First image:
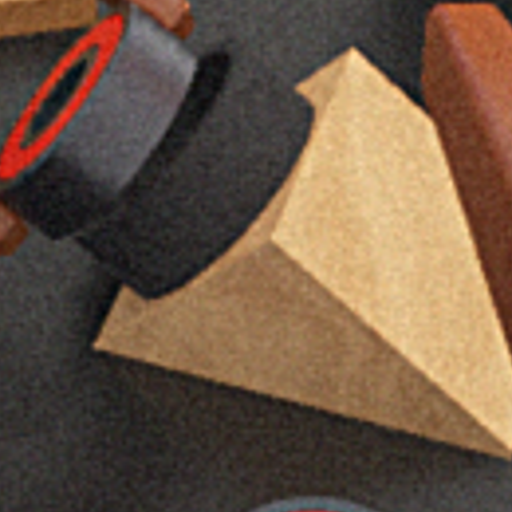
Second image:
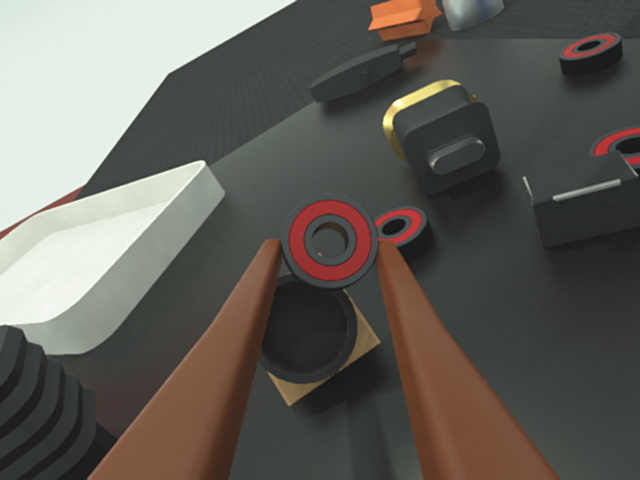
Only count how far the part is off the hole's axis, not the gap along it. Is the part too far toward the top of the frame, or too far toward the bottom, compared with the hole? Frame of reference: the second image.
Too far toward the top

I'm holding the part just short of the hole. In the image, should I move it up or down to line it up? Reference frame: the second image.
down

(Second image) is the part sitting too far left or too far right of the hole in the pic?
too far right

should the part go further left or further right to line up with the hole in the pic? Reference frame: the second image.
further left

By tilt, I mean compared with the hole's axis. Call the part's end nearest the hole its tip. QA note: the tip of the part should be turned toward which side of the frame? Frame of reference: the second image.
Right

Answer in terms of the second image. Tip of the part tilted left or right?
Left

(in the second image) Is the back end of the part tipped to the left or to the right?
right
